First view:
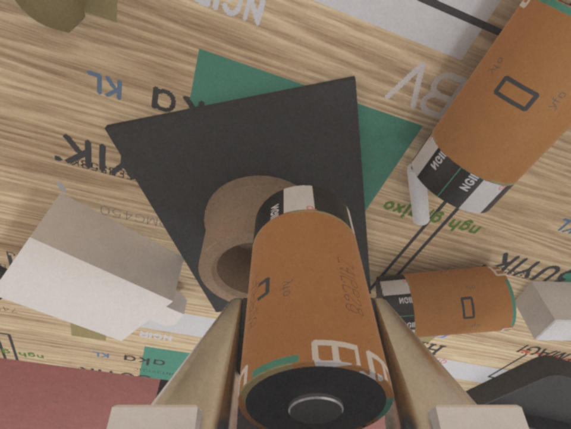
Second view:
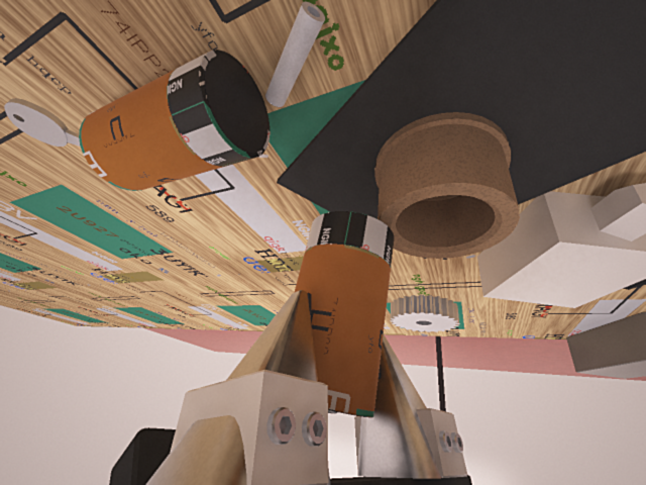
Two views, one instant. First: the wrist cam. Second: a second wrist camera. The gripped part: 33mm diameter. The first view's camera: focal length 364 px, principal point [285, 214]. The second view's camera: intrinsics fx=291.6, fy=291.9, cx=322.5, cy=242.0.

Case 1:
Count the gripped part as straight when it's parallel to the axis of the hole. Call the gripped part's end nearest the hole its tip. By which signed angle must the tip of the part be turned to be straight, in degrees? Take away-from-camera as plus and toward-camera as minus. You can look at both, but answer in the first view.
-6°

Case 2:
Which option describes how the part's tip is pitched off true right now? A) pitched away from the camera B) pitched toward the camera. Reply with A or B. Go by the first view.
A

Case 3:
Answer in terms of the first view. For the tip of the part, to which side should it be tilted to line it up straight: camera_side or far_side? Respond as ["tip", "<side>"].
["tip", "camera_side"]

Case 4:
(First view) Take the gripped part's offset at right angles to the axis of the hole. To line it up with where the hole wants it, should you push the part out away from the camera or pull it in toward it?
Push out

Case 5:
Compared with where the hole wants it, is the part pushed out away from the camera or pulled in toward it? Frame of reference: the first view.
Pulled in

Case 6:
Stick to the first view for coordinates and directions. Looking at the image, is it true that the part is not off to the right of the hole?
No
